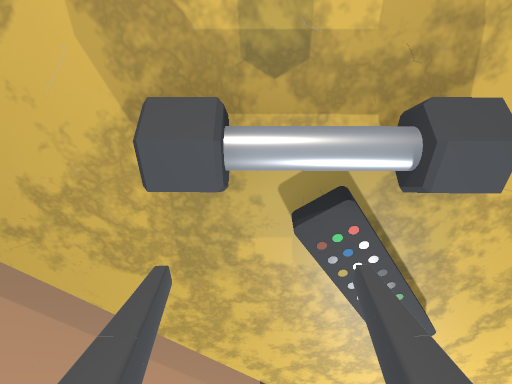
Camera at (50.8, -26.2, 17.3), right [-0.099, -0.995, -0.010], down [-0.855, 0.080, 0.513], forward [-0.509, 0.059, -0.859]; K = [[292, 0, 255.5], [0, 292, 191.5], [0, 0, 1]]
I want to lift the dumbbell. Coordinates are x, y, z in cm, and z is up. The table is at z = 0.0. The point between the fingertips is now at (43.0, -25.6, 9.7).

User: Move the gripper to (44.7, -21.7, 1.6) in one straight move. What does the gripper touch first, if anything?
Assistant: The dumbbell

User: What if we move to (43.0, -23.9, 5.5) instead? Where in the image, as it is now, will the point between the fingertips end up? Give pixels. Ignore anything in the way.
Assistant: (226, 210)

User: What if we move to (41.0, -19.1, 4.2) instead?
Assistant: (150, 232)

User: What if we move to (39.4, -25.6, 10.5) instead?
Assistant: (269, 351)

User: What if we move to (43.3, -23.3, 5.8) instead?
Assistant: (212, 208)

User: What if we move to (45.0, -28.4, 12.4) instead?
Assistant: (372, 289)

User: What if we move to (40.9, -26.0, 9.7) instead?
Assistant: (278, 309)

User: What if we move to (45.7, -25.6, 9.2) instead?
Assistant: (254, 201)
